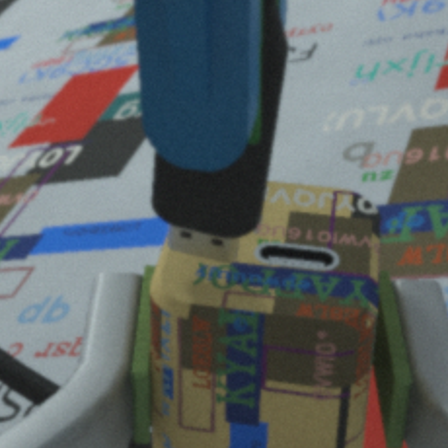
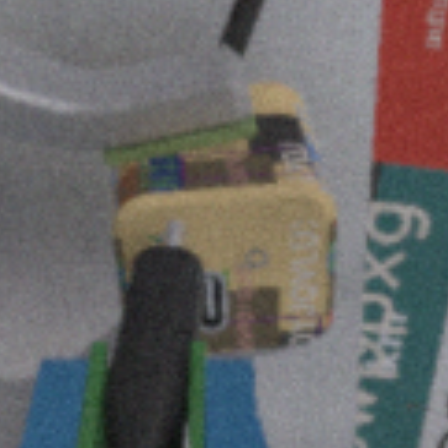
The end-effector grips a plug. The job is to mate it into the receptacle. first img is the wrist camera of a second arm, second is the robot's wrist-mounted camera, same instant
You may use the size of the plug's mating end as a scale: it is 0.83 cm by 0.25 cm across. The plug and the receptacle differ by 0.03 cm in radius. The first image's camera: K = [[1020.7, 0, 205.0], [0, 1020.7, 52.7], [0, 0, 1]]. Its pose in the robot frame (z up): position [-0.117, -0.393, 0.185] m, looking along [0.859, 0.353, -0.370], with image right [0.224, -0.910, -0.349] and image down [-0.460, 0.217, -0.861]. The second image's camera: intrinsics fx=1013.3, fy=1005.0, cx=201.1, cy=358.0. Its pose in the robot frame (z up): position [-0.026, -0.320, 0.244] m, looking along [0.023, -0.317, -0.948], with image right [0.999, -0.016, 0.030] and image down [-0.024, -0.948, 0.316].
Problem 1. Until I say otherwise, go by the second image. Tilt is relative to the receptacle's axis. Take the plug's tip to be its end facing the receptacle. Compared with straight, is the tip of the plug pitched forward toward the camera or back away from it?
The tip is pitched forward toward the camera.

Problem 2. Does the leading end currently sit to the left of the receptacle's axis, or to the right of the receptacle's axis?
Left

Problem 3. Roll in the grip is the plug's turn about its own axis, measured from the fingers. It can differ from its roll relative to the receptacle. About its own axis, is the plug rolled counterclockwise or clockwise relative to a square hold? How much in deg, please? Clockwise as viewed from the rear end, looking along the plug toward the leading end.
0.5 deg clockwise

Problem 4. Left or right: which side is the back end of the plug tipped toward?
Left

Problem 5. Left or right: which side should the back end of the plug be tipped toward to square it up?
Right

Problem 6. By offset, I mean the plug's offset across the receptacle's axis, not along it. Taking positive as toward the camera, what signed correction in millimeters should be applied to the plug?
-11 mm

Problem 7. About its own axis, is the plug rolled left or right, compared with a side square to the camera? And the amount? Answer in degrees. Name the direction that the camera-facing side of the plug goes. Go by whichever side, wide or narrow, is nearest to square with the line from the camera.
8.4 deg left
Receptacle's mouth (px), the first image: (296, 256)
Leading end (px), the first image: (201, 250)
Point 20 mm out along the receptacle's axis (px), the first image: (305, 108)
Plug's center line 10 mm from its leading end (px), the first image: (209, 188)
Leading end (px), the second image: (176, 245)
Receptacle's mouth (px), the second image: (210, 301)
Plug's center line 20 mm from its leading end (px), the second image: (155, 361)
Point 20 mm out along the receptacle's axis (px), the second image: (222, 403)
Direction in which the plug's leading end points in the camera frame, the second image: [0.09, -0.72, 0.69]
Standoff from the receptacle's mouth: 2 mm
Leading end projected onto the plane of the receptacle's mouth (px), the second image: (175, 235)
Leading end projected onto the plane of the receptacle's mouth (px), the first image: (201, 265)
